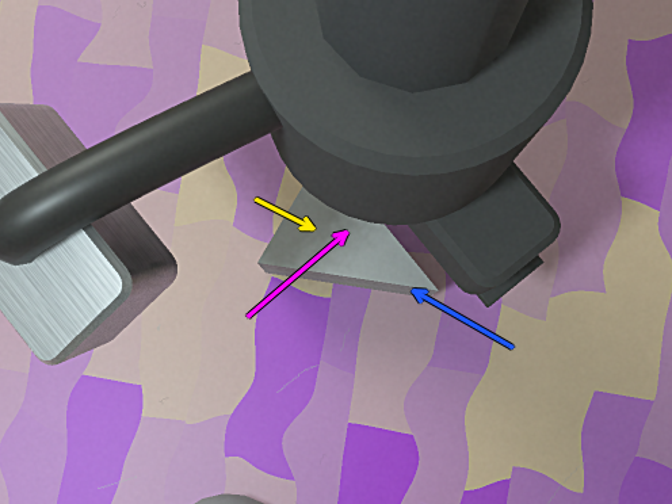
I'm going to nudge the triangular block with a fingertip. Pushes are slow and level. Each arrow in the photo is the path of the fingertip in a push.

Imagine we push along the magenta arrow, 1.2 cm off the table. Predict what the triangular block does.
It slides, and turns clockwise by about 45° (seen from above).
